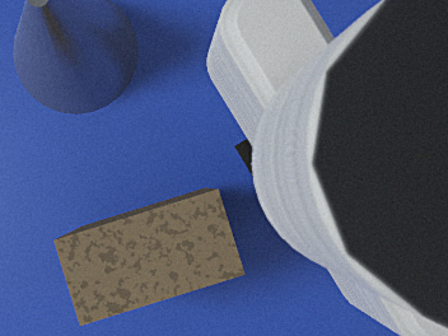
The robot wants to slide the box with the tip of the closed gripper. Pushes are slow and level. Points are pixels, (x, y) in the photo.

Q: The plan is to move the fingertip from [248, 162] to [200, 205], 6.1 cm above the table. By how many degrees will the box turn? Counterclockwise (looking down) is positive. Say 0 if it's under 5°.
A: 0
